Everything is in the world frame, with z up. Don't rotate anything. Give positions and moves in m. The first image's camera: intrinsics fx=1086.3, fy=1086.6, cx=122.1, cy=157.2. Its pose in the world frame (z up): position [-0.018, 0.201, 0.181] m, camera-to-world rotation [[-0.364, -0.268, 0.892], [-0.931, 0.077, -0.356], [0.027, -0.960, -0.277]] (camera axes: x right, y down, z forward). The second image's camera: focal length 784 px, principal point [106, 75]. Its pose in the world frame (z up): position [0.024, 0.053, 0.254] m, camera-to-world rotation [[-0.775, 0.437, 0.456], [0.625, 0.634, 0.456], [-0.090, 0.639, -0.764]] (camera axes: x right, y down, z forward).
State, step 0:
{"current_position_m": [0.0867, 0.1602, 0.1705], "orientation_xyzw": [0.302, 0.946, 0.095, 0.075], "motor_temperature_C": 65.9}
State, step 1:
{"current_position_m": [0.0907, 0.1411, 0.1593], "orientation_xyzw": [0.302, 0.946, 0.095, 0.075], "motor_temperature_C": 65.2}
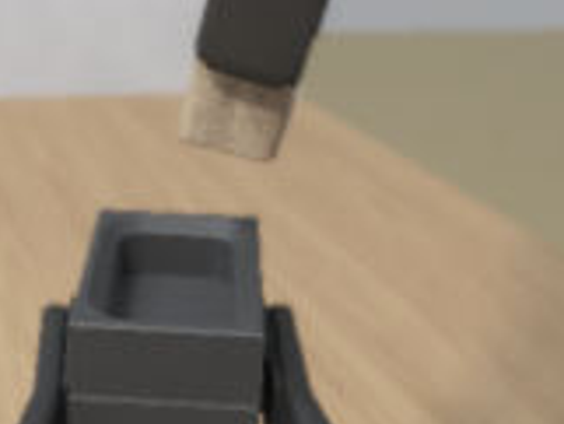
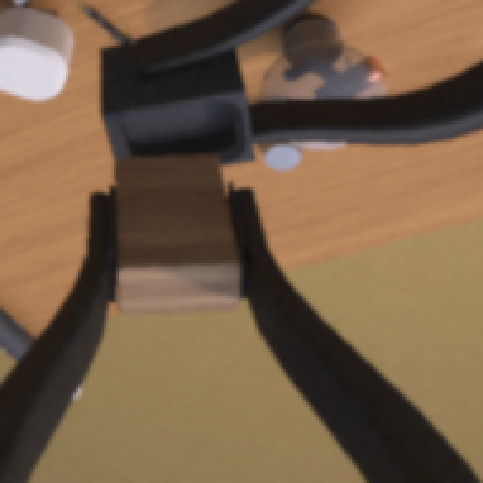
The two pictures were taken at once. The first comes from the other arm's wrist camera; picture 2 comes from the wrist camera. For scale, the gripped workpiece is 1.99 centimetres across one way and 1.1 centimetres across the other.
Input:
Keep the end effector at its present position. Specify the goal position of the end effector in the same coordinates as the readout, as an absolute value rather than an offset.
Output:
[0.0907, 0.1411, 0.1593]
